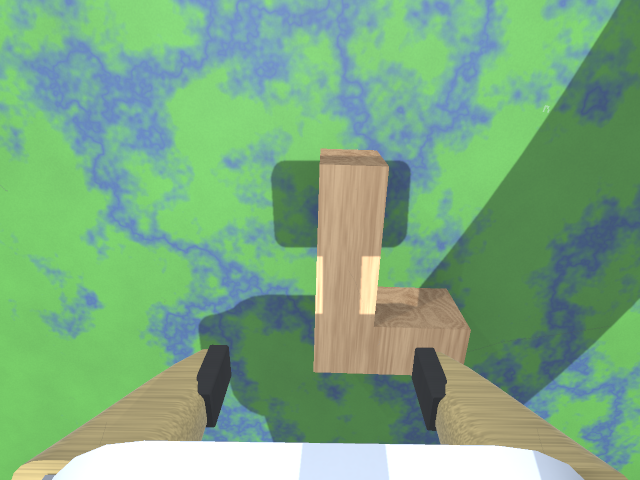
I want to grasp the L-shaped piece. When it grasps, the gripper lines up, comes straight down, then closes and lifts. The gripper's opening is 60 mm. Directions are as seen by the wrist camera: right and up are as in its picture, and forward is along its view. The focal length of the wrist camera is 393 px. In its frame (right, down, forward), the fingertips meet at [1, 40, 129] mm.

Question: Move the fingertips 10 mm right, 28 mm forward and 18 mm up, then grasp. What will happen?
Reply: It's held firmly, and lifts cleanly.

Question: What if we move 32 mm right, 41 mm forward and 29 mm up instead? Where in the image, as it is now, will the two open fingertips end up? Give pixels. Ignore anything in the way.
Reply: [325, 263] and [463, 265]

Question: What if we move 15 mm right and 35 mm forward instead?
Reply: [286, 335] and [430, 336]

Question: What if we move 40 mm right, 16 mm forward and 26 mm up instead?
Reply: [348, 276] and [510, 278]

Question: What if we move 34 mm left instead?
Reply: [128, 360] and [310, 362]
